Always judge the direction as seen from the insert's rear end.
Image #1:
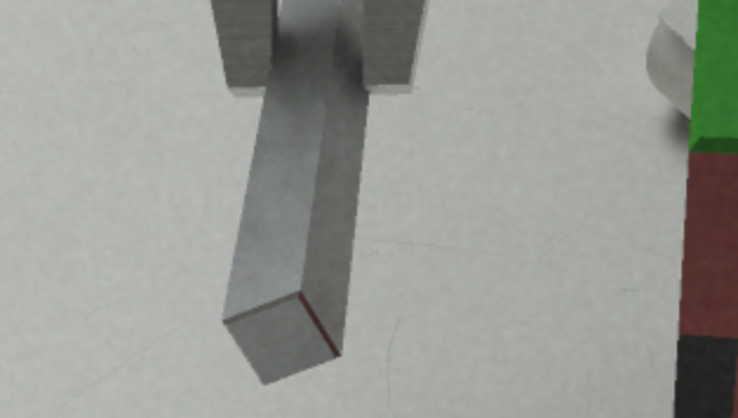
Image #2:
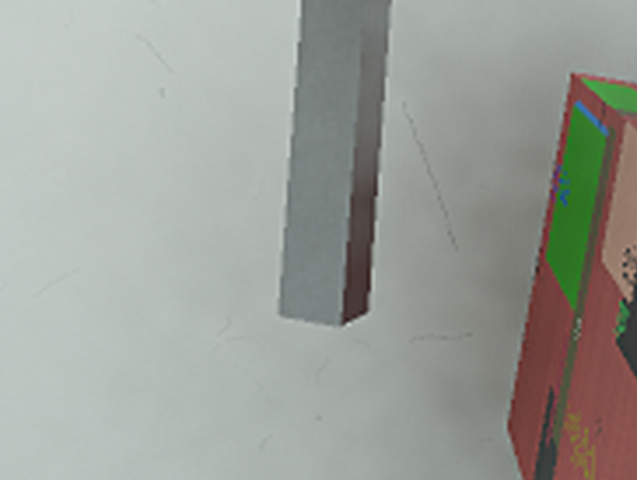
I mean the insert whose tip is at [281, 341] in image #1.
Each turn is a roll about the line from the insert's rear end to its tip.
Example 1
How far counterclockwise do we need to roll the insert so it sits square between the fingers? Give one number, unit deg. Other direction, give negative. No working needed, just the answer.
+24
